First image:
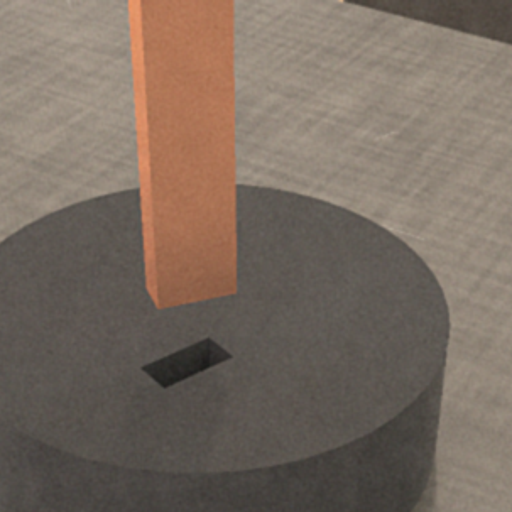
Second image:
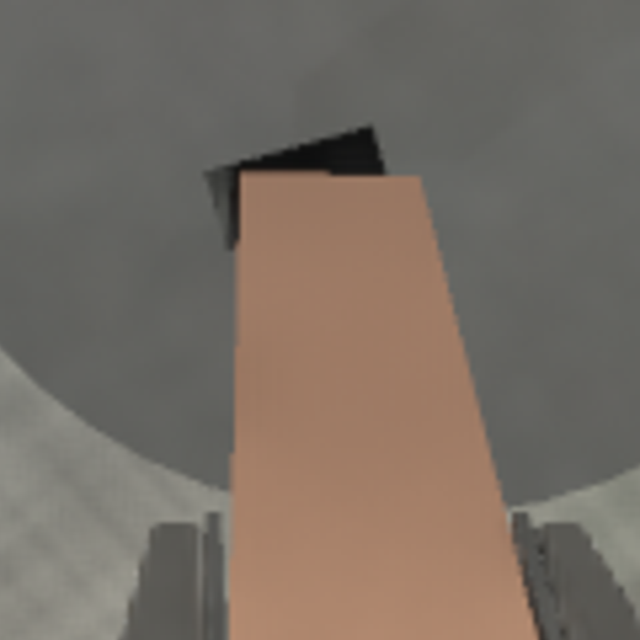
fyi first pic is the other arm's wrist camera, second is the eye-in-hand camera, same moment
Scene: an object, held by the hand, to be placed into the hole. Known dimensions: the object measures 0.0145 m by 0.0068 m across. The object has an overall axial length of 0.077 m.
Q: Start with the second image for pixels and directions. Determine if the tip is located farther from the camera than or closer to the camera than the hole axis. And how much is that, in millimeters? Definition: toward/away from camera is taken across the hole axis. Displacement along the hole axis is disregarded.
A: closer, 2 mm
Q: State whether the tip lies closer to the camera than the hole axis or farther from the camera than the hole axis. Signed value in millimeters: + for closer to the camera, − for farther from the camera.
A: 2
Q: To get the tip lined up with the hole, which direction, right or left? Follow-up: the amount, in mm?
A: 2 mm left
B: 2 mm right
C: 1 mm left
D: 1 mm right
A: A
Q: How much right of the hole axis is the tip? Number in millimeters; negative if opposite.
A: 2
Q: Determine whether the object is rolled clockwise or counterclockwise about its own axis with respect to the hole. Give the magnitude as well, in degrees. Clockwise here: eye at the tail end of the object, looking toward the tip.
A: clockwise, 17°
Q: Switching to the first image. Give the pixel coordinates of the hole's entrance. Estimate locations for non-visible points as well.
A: [187, 362]
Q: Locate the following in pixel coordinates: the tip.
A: [191, 290]
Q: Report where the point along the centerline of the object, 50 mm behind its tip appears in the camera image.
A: [181, 23]
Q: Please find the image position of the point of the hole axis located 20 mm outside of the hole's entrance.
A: [183, 271]
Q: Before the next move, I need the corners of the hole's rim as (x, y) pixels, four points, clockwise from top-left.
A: [139, 367], [209, 337], [233, 356], [164, 388]
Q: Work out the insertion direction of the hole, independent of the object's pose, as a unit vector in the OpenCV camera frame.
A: [-0.07, 0.77, 0.63]
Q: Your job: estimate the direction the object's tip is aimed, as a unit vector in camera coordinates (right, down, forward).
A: [-0.07, 0.77, 0.63]
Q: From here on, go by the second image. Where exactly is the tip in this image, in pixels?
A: [328, 214]
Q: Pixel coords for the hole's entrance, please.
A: [299, 188]
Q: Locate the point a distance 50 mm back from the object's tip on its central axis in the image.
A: [356, 477]
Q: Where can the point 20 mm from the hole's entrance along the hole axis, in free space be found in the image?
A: [304, 263]
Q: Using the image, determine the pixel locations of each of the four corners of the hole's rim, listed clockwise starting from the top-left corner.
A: [203, 171], [373, 124], [395, 205], [228, 250]
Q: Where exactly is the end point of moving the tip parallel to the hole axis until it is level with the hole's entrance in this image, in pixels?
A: [323, 165]
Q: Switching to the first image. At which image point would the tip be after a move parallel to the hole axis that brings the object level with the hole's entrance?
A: [194, 353]
